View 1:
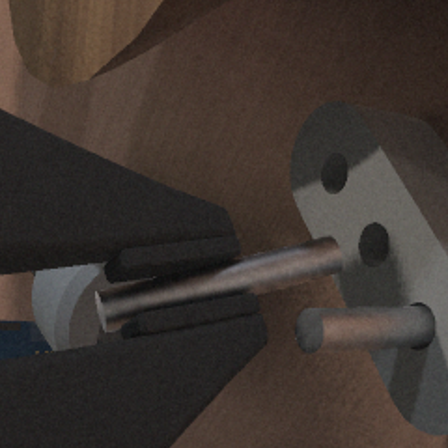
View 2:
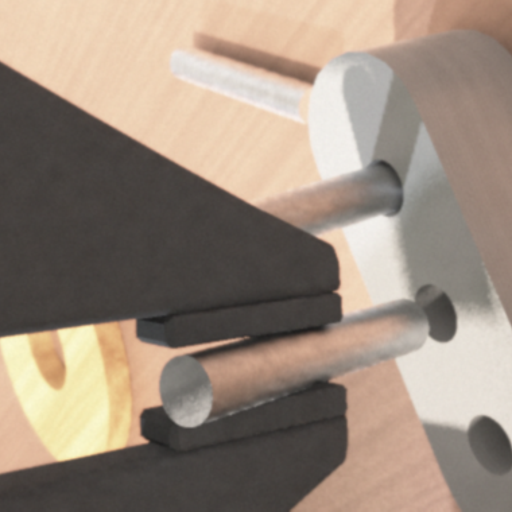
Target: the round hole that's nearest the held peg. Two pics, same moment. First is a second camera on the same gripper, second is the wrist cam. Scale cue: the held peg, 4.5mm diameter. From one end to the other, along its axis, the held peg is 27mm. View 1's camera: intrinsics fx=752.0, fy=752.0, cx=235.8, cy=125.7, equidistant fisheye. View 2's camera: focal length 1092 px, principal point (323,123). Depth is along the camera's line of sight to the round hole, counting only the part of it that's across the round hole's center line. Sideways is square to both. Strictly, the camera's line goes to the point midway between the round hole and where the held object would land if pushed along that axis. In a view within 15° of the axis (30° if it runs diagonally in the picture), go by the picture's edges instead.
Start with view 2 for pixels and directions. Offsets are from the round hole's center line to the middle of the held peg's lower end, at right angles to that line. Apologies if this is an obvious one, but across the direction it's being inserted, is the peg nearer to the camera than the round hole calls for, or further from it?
nearer
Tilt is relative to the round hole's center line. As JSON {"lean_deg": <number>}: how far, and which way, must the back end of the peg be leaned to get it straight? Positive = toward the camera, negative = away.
{"lean_deg": -21}
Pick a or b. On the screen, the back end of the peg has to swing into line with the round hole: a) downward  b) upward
a
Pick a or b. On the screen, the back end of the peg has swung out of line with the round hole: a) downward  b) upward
b
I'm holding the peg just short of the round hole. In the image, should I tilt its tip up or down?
Up
